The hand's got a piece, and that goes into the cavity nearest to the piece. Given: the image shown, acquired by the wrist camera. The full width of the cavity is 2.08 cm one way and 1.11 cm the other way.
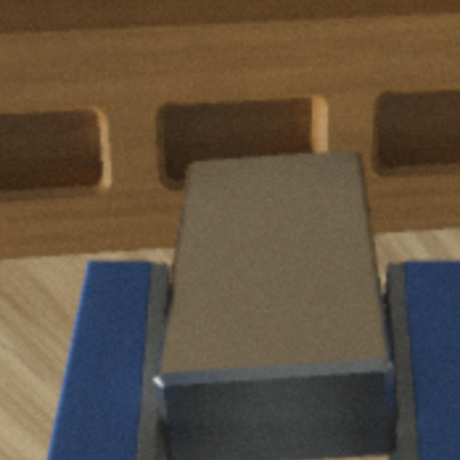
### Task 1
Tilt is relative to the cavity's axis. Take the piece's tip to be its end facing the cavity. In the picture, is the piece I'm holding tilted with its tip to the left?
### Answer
No
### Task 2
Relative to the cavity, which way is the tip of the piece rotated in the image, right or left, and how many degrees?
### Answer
Right, 8 degrees
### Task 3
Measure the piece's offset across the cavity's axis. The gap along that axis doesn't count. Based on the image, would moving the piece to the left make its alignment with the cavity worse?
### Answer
No
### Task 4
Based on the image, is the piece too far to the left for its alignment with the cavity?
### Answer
No
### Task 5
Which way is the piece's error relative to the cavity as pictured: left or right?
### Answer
Right
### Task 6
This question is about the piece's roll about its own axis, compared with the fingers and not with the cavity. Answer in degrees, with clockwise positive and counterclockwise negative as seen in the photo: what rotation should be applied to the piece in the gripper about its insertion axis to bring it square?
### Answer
+5°
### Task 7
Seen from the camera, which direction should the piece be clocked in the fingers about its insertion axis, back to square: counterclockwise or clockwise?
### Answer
clockwise
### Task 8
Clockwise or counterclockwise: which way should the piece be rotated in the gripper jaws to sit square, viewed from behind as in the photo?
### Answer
Clockwise
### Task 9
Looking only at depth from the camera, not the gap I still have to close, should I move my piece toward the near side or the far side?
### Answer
Toward the far side.
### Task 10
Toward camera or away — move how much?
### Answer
4 mm away from the camera.
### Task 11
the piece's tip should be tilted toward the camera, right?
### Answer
yes
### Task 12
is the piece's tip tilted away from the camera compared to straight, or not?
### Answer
yes
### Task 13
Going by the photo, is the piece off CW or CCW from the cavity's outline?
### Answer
It's off 5° CCW.
